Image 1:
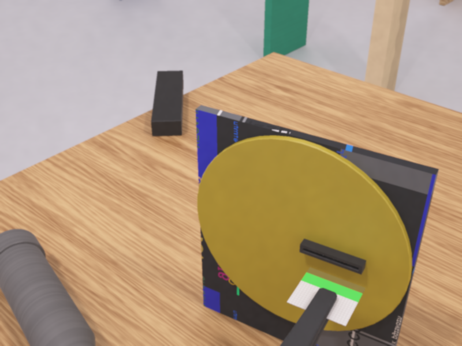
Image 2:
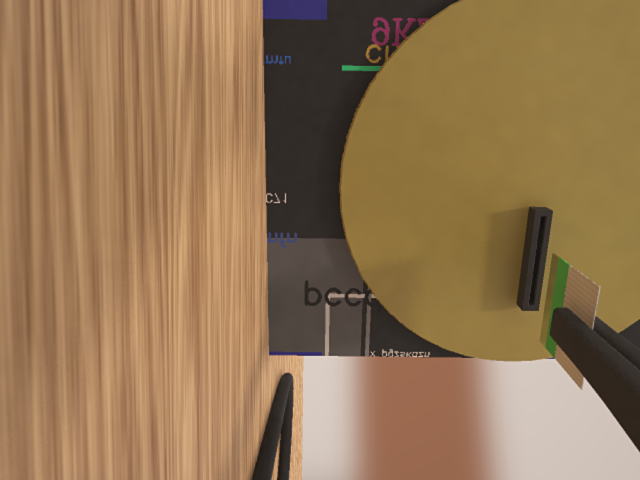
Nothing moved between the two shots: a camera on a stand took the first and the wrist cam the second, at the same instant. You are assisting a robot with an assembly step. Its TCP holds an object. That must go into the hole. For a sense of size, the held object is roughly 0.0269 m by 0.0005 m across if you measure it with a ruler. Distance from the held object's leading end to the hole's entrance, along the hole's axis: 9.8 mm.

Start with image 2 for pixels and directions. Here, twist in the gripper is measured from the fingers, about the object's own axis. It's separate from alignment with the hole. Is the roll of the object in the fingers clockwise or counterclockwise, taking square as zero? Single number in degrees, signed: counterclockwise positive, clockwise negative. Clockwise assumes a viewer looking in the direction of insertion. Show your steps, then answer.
Across its leading end, its midline runs from (540, 338) to (552, 255)
Square in the fingers, that would run from (540, 338) to (552, 255)
So it's rolled about 0°
Answer: 0

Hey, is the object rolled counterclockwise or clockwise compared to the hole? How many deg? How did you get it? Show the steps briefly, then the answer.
Across its leading end, its midline runs from (540, 338) to (552, 255)
Matched to the hole, that would run from (540, 338) to (552, 255)
So it's rolled about 0°
Answer: 0°

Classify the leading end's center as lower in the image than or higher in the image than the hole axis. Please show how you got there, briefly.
Leading end at (546, 298), hole at (537, 262)
Gap along the axis ≈ 9.8 mm
Pushed straight in, it lands at (533, 285)
Its miss has a component of 23.1 px down in the image
Scale that way ≈ 3.15 px/mm
Offset = 23.1 / 3.15 = 7.3 mm
Answer: Lower

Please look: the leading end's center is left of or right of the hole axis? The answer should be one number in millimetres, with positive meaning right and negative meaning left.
-0.4
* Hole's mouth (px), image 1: (330, 259)
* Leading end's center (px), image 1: (337, 277)
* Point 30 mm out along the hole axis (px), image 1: (304, 299)
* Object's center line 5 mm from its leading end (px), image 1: (333, 284)
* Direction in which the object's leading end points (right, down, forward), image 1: [0.50, -0.49, 0.72]
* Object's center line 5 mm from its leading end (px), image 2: (554, 305)
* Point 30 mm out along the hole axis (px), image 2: (586, 303)
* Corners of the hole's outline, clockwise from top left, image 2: (541, 216), (545, 216), (533, 305), (528, 305)
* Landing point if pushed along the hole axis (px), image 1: (344, 264)
